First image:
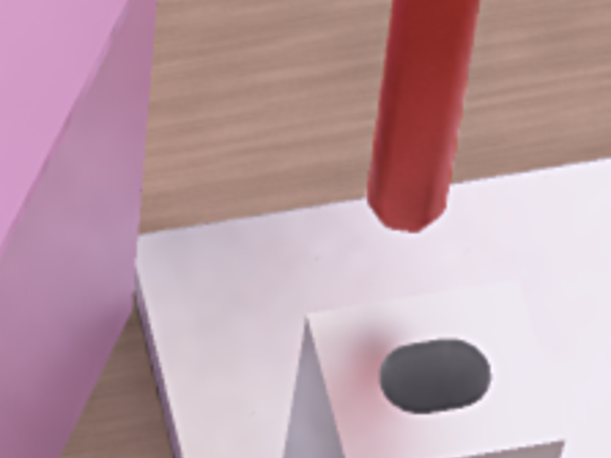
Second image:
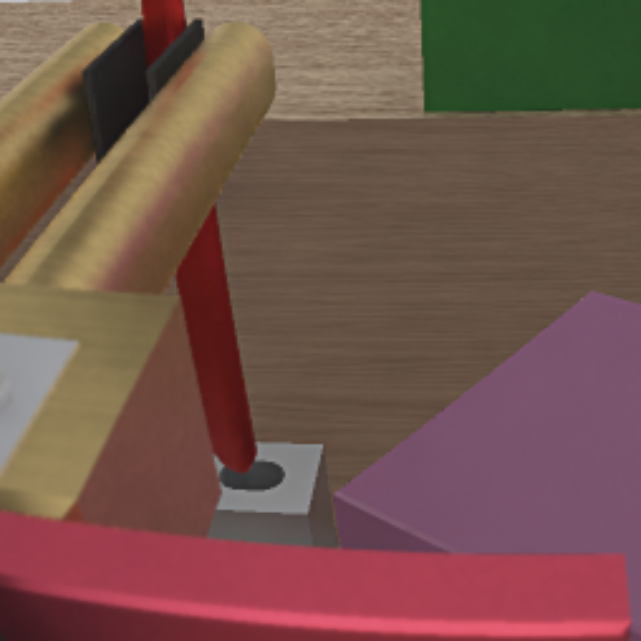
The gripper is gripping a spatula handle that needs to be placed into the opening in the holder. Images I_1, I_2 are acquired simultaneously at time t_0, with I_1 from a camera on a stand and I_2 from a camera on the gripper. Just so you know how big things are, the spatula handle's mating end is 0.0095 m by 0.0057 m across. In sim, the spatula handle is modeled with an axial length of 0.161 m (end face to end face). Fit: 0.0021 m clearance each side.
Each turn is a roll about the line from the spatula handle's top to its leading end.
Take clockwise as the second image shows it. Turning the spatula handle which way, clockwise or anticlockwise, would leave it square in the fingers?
Anticlockwise
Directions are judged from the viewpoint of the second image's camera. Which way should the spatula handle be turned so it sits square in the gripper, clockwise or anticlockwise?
Anticlockwise
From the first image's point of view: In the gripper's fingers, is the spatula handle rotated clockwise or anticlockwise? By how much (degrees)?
Clockwise, 22°
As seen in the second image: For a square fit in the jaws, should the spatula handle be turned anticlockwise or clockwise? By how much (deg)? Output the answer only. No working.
Anticlockwise, 22°
